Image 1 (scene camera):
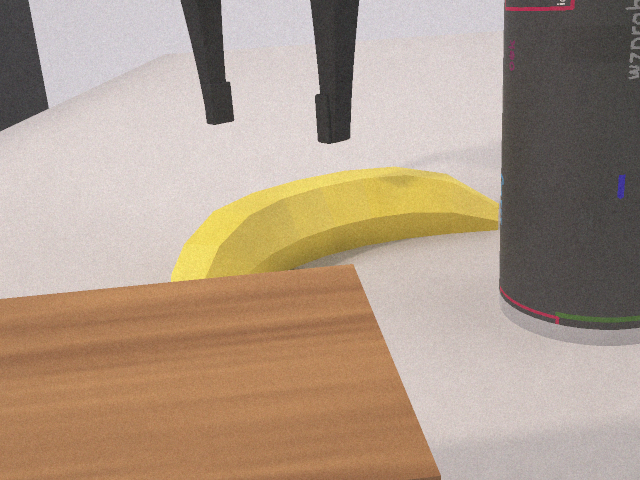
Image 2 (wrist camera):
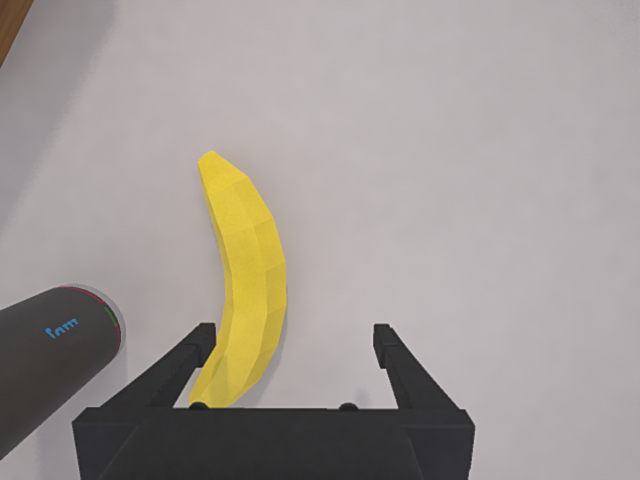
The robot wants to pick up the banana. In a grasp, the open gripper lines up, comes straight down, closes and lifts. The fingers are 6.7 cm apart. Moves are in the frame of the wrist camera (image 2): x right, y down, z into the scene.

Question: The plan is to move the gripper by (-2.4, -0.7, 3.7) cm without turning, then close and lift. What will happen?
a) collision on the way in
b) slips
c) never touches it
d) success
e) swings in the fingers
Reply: d
